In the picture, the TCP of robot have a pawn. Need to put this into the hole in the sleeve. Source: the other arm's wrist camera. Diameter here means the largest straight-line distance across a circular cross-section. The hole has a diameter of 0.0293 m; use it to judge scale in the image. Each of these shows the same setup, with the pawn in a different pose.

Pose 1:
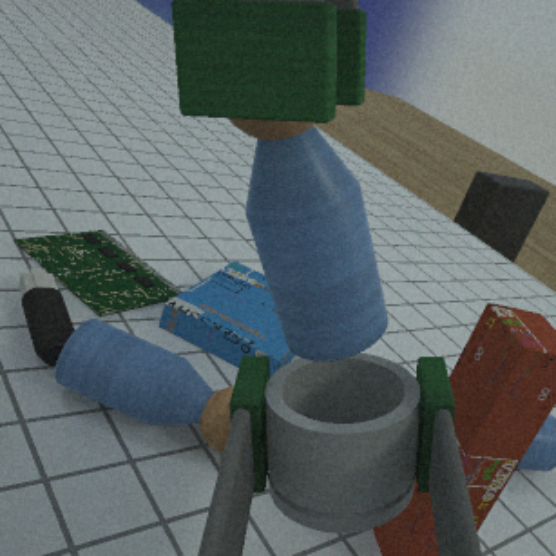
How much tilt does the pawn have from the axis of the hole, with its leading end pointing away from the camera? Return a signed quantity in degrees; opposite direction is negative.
+9
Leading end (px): (337, 329)
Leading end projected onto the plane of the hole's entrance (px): (337, 370)

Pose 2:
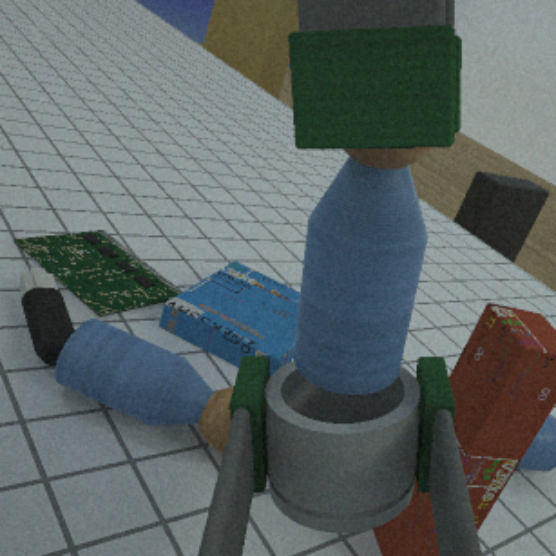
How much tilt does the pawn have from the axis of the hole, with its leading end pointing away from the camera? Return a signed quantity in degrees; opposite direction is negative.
+8
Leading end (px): (346, 361)
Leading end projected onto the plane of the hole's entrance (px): (346, 382)

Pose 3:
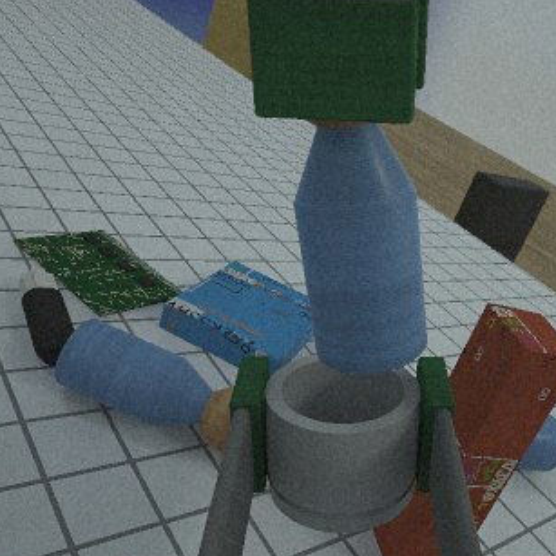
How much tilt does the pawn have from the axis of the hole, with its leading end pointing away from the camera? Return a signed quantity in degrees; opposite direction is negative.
+3
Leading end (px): (371, 345)
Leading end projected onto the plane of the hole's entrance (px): (370, 391)

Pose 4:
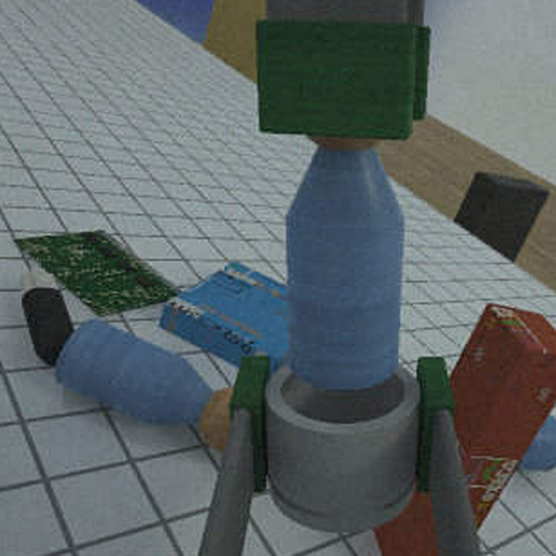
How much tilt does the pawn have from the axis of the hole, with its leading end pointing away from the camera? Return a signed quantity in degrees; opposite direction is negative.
0
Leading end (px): (343, 363)
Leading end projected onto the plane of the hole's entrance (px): (343, 388)

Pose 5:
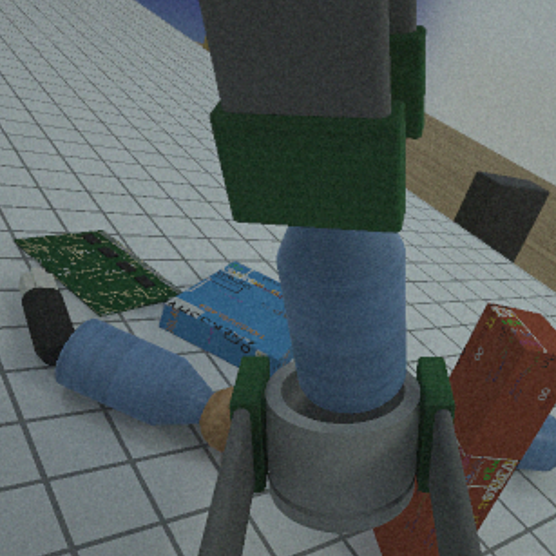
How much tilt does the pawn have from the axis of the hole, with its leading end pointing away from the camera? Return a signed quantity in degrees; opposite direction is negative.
+20
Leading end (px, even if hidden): (352, 369)
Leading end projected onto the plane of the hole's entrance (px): (351, 389)

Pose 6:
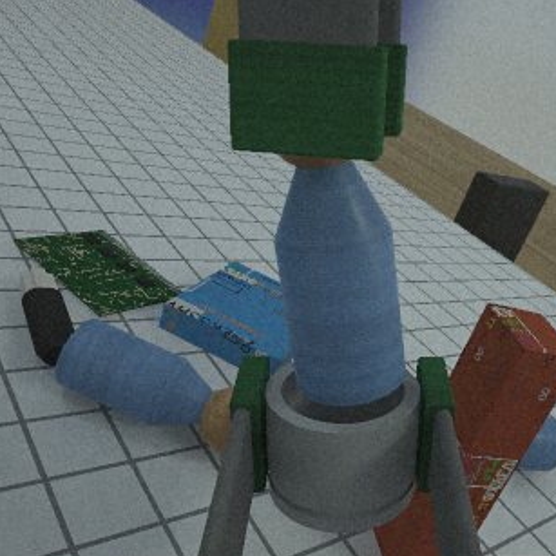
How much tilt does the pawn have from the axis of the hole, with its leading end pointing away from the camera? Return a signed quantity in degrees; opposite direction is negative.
-1
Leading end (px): (351, 377)
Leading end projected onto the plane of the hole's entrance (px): (351, 391)
